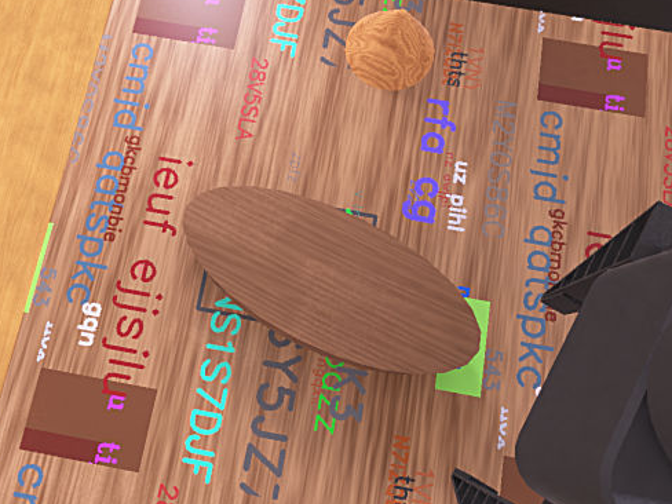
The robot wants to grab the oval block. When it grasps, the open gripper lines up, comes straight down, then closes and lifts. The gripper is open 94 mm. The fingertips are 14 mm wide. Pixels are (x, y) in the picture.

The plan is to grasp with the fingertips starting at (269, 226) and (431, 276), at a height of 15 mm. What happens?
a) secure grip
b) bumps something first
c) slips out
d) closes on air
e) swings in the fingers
b
